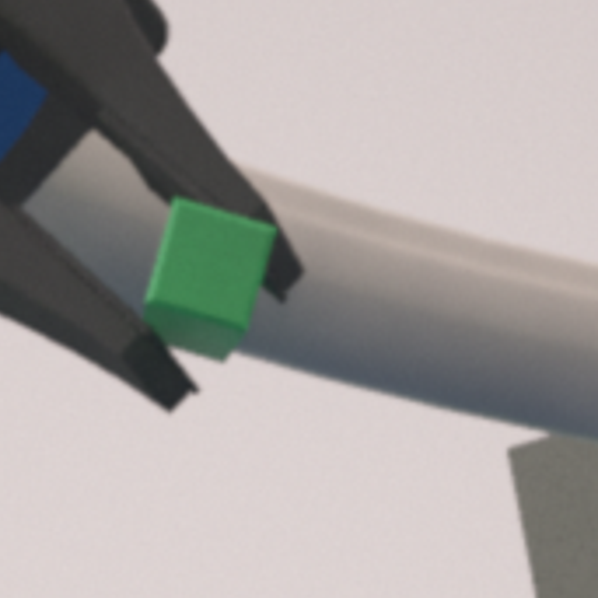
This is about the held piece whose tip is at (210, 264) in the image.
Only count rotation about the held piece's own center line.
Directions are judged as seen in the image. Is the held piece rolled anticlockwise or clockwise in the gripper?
anticlockwise
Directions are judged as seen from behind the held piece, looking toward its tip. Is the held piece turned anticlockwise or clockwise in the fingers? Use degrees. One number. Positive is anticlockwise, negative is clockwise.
-28
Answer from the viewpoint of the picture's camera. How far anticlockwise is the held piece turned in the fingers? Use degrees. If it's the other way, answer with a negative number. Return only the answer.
28
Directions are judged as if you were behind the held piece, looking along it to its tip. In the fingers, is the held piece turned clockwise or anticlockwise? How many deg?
28° clockwise
